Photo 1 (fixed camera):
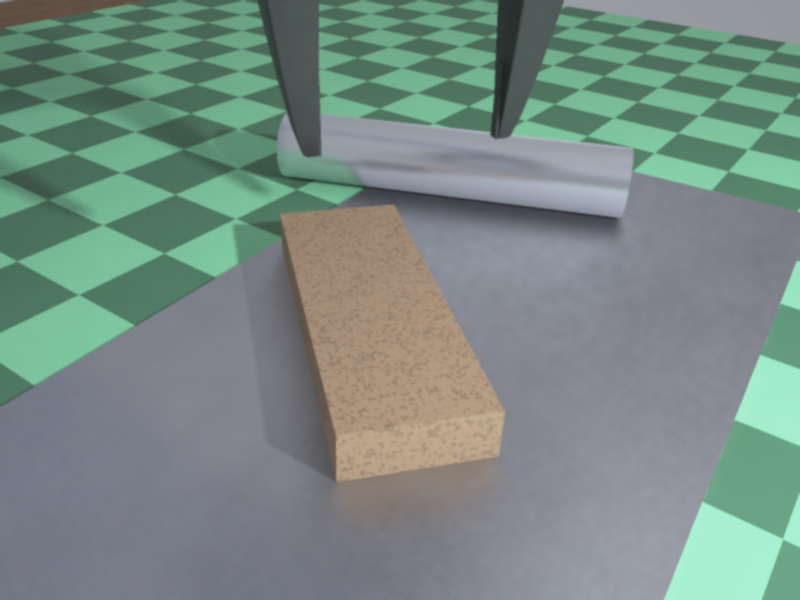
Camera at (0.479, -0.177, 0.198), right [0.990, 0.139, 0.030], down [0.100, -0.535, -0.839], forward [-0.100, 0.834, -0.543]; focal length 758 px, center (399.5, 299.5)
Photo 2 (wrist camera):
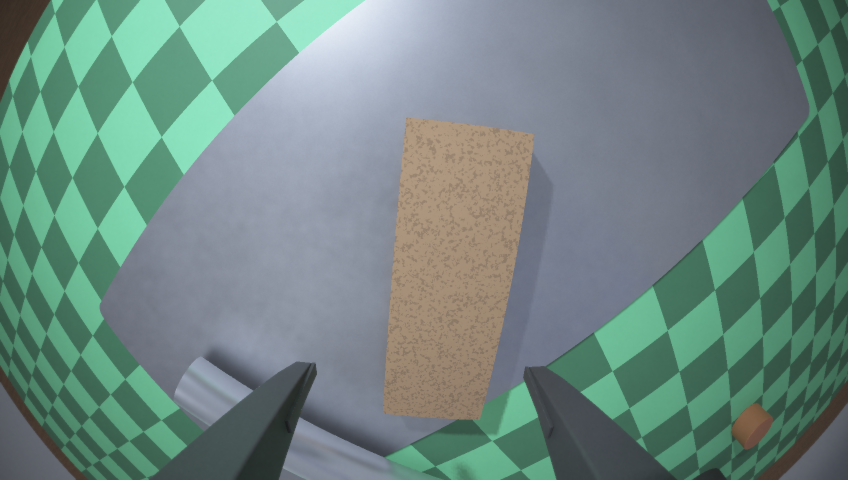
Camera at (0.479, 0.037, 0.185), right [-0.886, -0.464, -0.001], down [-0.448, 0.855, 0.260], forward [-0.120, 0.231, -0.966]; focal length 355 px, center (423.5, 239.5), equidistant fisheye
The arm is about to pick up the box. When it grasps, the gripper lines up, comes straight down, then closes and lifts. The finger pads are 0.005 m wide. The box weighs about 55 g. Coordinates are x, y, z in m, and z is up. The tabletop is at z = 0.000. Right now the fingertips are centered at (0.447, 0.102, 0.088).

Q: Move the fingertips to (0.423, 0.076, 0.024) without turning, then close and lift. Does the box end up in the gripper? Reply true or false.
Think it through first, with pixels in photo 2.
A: Open fingertips: (417, 272) and (556, 273)
Their height above the table: 0.024 m
Way in: clear.
Between the pads: nothing. They close 0.002 m short of it.
Answer: false
